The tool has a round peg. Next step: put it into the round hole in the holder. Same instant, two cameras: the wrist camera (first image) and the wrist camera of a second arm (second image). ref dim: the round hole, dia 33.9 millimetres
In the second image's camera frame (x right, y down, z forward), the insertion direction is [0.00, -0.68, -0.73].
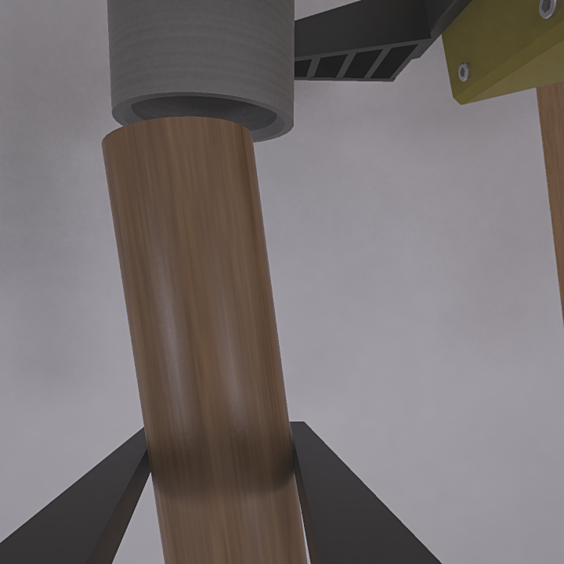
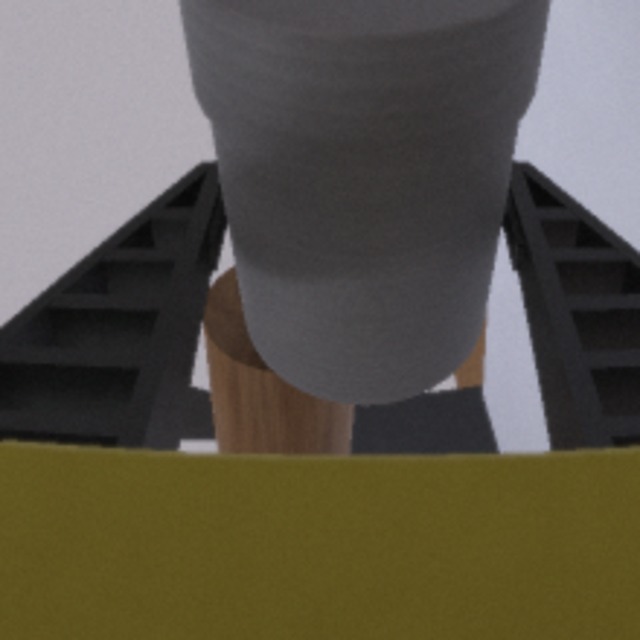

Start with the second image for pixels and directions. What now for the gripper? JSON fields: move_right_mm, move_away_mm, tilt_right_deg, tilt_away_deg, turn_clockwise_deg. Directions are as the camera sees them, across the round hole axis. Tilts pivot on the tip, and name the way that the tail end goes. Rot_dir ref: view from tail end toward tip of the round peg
{"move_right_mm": 14.9, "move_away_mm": -5.1, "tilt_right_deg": 4, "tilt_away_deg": 7, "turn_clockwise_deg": 0}
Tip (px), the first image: [180, 144]
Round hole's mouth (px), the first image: [206, 123]
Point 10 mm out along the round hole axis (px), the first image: [207, 166]
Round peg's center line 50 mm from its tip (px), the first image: [213, 382]
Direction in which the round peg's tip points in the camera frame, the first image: [-0.13, -0.99, -0.06]
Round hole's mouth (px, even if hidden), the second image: [364, 299]
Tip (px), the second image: [282, 309]
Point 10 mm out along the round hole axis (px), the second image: [364, 331]
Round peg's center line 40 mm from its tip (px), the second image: [283, 432]
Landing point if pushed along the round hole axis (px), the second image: [278, 282]
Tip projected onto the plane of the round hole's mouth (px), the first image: [179, 101]

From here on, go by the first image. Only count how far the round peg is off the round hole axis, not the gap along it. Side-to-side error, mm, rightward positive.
-6 mm

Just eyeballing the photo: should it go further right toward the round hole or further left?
It should go further right.
